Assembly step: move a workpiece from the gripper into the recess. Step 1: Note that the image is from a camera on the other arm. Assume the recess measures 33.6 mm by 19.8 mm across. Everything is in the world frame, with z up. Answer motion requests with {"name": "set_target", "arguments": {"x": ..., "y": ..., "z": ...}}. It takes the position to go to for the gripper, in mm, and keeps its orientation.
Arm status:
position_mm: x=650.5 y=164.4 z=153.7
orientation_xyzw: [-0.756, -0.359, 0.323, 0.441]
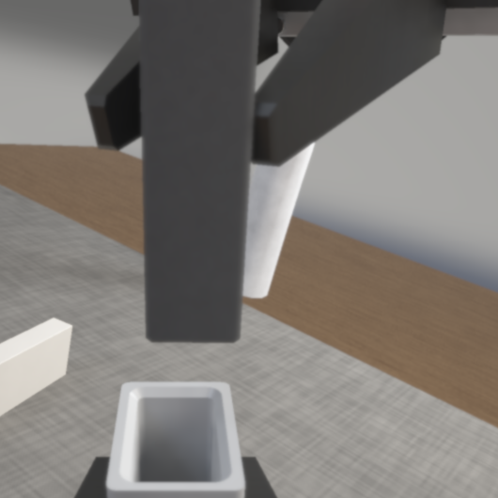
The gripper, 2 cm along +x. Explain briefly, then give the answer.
Now at x=650.5 y=164.4 z=153.7
Move by x=20.0 y=0.0 z=0.0
x: 650.5 + 20.0 = 670.5
y: 164.4 + 0.0 = 164.4
z: 153.7 + 0.0 = 153.7
Final answer: {"name": "set_target", "arguments": {"x": 670.5, "y": 164.4, "z": 153.7}}
